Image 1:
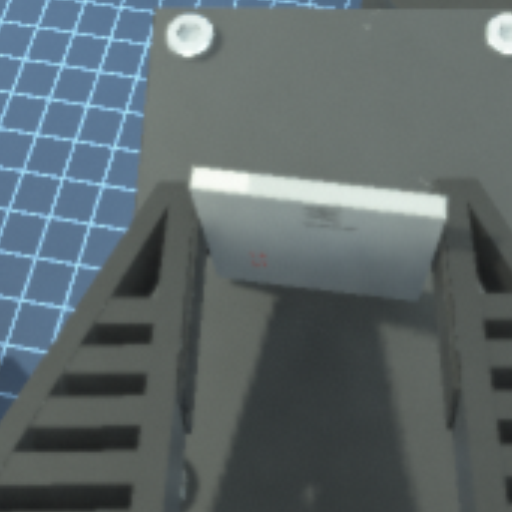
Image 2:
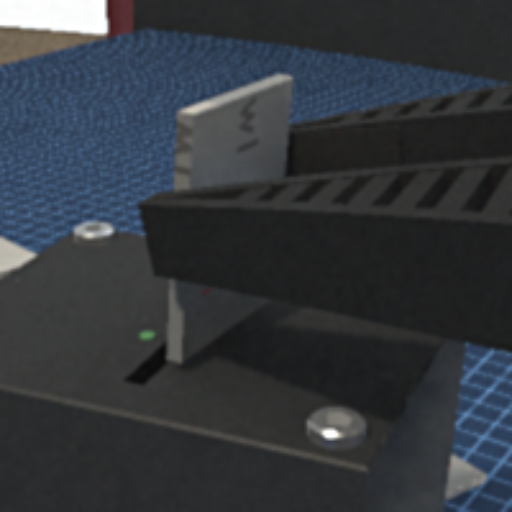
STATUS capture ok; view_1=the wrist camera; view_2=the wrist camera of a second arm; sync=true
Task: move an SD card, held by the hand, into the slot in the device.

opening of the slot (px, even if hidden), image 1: (289, 244)
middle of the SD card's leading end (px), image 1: (318, 281)
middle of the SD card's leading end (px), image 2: (223, 327)
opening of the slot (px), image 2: (176, 343)
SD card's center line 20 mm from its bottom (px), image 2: (233, 184)
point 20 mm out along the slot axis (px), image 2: (175, 198)
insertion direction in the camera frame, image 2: [-0.01, 0.82, 0.57]
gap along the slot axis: 1.8 mm
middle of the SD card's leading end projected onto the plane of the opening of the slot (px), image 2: (223, 339)
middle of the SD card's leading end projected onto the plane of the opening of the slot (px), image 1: (318, 285)
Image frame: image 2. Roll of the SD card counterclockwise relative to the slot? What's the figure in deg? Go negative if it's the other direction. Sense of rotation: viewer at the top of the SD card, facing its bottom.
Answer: -8
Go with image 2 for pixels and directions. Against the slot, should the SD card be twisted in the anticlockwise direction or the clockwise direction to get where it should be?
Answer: anticlockwise
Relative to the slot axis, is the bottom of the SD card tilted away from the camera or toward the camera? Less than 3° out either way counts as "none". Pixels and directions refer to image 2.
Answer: none
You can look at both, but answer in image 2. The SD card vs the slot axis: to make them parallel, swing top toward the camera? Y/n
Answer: no
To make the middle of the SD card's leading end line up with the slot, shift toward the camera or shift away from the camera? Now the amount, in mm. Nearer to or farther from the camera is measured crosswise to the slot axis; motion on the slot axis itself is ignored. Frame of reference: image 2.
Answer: 1.1 mm toward
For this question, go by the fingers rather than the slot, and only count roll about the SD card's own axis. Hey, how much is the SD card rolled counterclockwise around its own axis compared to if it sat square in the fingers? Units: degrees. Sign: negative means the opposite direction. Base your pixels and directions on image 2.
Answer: -8
